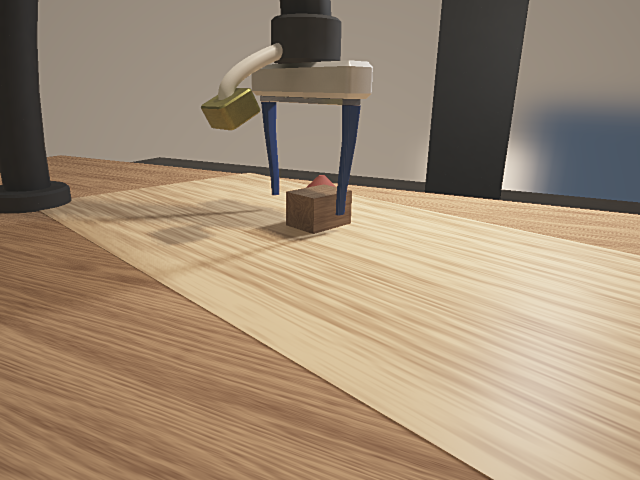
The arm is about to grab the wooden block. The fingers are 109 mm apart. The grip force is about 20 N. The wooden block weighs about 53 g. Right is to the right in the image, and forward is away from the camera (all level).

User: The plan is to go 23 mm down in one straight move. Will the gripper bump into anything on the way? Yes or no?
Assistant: Yes
